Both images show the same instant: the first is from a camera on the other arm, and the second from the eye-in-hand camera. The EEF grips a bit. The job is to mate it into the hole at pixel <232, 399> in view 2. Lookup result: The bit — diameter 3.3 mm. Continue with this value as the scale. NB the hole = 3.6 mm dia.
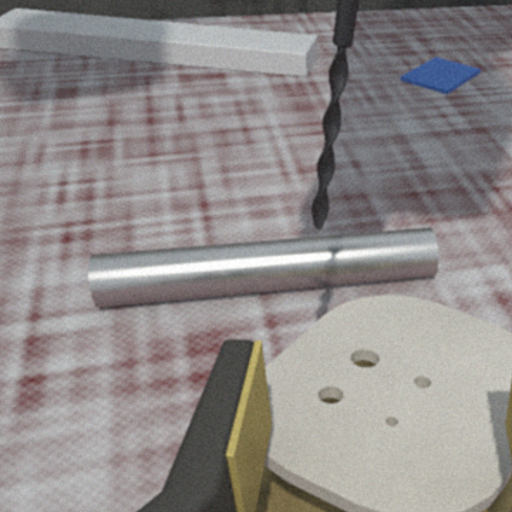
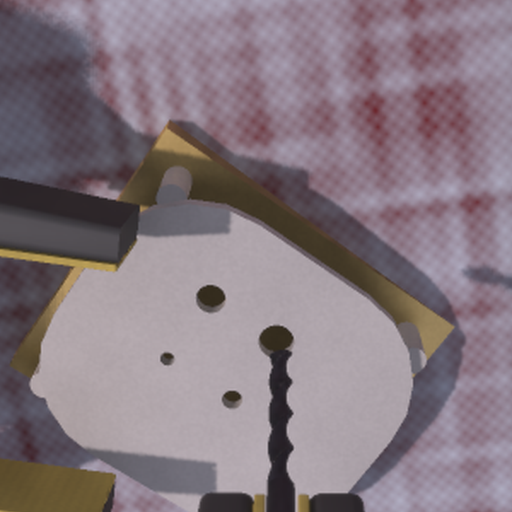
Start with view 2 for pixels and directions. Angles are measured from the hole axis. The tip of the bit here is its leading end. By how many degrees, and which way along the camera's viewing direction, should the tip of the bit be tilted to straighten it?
5° away from the camera
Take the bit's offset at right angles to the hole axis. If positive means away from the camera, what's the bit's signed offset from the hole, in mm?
-22.4 mm
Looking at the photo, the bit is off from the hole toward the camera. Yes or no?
Yes
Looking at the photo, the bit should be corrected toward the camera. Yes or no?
No
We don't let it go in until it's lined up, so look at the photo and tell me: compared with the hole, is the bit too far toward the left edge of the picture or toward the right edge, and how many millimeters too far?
Toward the right edge, 7.2 mm
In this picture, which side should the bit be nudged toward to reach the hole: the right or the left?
It should be nudged toward the left.
